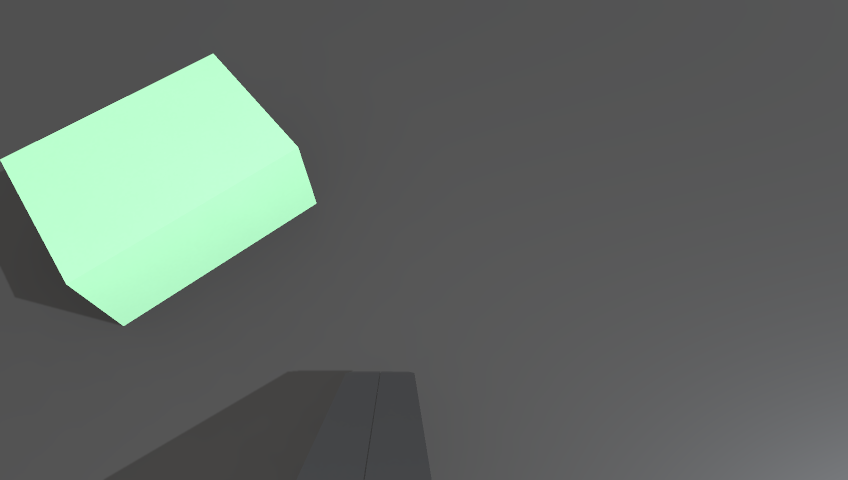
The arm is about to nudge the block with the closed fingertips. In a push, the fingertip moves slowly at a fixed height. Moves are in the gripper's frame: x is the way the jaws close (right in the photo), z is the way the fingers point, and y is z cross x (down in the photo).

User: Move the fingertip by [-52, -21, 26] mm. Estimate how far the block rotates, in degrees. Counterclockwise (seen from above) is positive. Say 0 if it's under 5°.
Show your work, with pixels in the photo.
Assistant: The push goes from [381, 383] to [168, 242].
In the photo, it goes mostly left.
The center of mass is at [170, 183]. Projected to the push's height, it's at [175, 189].
The push's line passes below the center of mass.
Pushing left, below the center of mass, turns it clockwise.
Answer: -18

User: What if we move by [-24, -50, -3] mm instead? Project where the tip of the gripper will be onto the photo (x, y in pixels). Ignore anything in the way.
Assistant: [226, 144]
